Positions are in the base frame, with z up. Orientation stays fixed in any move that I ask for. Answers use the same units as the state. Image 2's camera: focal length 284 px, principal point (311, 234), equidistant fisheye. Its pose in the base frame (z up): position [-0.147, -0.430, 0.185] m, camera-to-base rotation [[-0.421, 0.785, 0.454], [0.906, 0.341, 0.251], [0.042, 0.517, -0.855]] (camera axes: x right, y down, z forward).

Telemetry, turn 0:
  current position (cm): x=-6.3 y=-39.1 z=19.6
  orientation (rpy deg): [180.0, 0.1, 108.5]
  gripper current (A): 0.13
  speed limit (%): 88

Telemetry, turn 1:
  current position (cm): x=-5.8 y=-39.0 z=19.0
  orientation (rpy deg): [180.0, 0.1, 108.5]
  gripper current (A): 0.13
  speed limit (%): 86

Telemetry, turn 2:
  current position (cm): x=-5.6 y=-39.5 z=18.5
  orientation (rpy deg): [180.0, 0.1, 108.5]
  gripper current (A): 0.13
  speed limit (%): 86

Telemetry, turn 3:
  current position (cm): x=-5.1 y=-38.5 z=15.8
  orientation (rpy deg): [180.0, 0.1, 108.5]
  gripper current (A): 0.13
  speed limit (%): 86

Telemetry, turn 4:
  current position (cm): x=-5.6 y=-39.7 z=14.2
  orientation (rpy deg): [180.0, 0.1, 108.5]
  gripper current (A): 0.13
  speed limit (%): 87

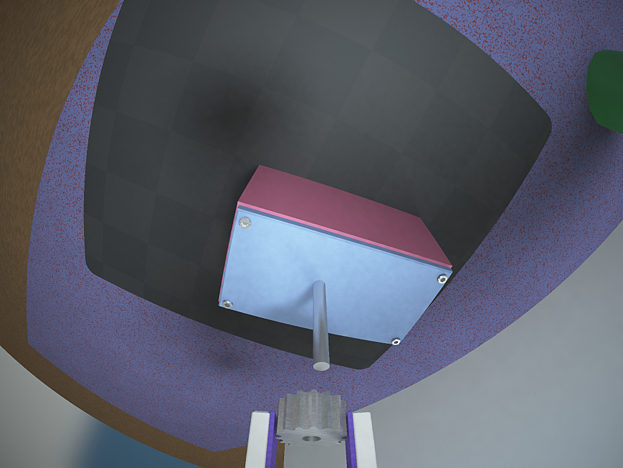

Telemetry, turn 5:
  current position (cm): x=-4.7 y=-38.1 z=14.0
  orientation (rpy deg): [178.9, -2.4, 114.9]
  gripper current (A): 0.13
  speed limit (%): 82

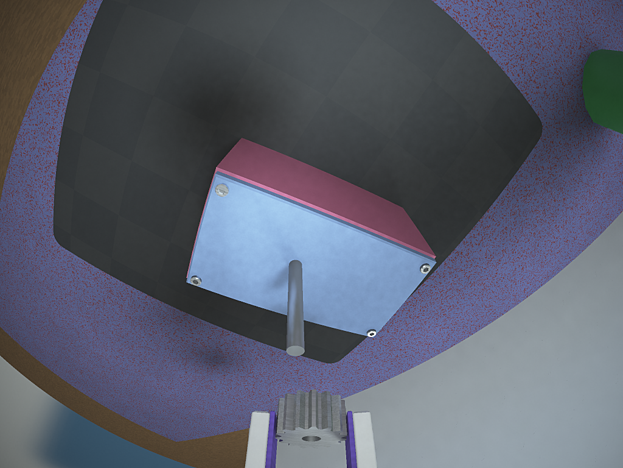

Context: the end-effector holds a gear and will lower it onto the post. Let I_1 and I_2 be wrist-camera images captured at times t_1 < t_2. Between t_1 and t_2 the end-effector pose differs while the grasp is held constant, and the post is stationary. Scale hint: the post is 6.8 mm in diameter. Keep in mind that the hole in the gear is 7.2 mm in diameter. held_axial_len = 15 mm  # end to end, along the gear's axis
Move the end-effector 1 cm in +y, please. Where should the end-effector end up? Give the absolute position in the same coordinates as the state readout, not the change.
x=-4.7 y=-37.1 z=14.0
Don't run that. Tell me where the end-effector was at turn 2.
x=-5.6 y=-39.5 z=18.5
